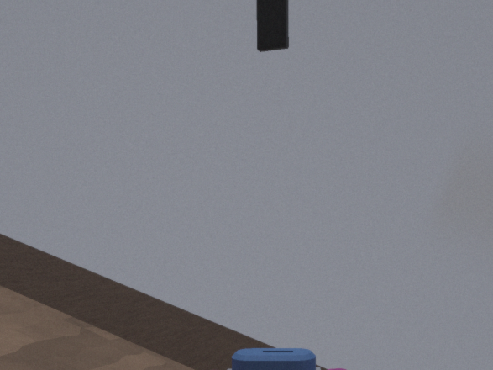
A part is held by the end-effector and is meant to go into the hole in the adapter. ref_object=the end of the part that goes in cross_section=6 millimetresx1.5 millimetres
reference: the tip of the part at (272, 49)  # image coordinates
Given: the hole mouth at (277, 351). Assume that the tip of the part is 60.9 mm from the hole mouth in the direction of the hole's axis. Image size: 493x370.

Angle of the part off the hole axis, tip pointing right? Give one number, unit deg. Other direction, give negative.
-1

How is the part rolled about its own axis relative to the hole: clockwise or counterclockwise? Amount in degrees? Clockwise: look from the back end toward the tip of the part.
17° clockwise

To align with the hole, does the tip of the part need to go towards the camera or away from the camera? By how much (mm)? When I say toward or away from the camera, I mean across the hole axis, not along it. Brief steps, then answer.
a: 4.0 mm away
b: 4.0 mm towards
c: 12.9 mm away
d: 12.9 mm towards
Tip at (272, 49), hole at (277, 351)
Gap along the axis ≈ 60.9 mm
Pushed straight in, it lands at (278, 354)
Its miss has a component of 3.5 px towards the camera
Scale that way ≈ 0.87 px/mm
Offset = 3.5 / 0.87 = 4.0 mm
Final answer: a

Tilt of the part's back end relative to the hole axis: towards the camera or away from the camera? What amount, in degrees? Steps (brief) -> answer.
If it were straight, the part would be seen about 103° from end-on
It's seen about 103° from end-on
Its back end leans 103 - 103 = 0°
Final answer: 0°

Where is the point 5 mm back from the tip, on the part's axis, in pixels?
(272, 23)

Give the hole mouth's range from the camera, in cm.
15.2 cm
